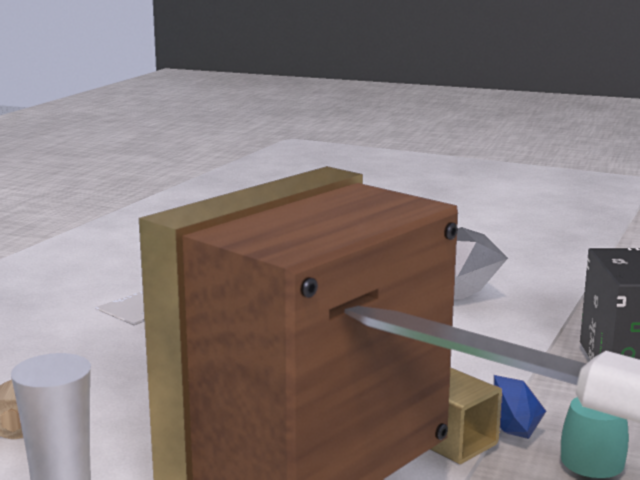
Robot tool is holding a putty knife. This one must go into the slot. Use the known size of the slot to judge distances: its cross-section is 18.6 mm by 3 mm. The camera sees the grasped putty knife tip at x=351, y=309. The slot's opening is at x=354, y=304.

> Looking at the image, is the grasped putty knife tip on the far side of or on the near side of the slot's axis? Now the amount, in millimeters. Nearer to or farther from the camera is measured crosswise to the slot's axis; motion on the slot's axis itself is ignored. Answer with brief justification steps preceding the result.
Tip at x=351, y=309, slot at x=354, y=304
Gap along the axis ≈ 1.4 mm
Pushed straight in, it lands at x=347, y=307
Its miss has a component of 5.6 px to the near side
Scale that way ≈ 2.48 px/mm
Offset = 5.6 / 2.48 = 2.3 mm
Final answer: 2.3 mm to the near side
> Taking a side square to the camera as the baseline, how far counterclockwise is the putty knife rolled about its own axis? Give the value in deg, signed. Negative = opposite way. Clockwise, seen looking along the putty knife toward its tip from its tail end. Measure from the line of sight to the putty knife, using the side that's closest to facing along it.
+11
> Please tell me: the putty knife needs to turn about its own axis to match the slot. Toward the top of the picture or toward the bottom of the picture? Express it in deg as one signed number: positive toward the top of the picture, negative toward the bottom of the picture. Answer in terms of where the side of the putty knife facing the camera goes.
-16
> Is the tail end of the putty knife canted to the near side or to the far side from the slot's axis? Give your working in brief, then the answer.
If it were straight, the putty knife would be seen about 54° from end-on
It's seen about 69° from end-on
Its tail end leans 69 - 54 = 15° to the far side, so its tip points to the near side
Final answer: Far side
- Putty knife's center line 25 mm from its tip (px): x=451, y=337
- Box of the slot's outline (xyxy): [328, 288, 378, 321]
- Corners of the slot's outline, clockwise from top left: x=328, y=309, x=378, y=288, x=378, y=299, x=328, y=321
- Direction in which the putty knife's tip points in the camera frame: [-0.89, -0.22, 0.40]
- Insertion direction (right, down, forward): [-0.74, -0.21, 0.63]
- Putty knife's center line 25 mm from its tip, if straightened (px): x=438, y=338
